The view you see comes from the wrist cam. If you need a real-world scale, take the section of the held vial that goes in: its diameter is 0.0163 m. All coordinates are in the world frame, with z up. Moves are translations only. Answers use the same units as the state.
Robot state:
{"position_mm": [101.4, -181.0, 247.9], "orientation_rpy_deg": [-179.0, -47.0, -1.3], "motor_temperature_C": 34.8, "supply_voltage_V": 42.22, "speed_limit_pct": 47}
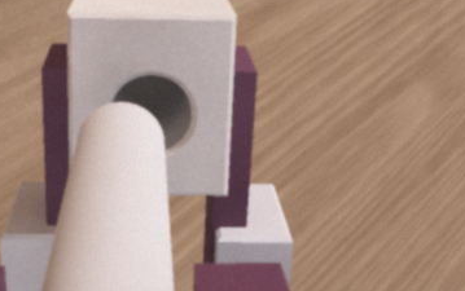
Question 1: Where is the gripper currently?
[101.4, -181.0, 247.9]

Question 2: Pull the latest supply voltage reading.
42.22 V

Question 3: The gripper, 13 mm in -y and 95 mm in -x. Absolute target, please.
[6.4, -194.0, 247.9]
